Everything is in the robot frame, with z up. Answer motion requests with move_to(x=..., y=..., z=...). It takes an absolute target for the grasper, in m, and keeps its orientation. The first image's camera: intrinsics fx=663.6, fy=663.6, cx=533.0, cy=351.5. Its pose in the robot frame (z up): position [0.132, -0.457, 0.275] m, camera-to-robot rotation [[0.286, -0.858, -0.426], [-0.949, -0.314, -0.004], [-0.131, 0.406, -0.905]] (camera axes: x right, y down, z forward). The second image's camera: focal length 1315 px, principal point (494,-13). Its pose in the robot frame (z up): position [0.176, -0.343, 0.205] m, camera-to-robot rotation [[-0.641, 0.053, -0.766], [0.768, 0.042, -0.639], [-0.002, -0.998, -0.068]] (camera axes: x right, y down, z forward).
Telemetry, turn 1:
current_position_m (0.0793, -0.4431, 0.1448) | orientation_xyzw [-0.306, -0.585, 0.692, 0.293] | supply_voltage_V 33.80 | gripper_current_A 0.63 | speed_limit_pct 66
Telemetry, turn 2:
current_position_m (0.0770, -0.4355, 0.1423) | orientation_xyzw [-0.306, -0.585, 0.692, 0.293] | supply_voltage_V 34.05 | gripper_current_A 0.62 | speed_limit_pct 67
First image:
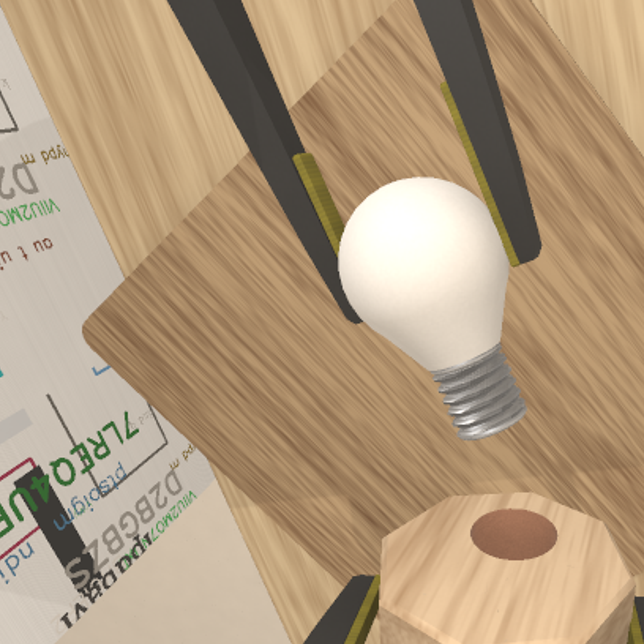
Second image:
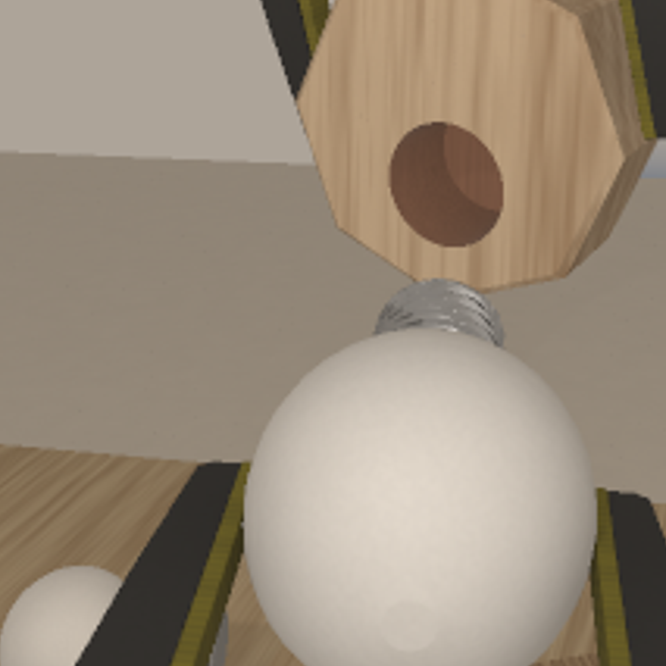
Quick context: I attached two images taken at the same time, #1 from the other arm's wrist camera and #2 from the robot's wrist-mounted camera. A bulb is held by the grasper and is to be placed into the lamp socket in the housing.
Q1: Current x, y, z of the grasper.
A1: (0.0770, -0.4355, 0.1423)
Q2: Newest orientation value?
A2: [-0.306, -0.585, 0.692, 0.293]
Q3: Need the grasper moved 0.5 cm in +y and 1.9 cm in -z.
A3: move_to(x=0.0770, y=-0.4305, z=0.1233)
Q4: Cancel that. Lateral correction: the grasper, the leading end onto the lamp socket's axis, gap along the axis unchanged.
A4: move_to(x=0.0801, y=-0.4425, z=0.1564)
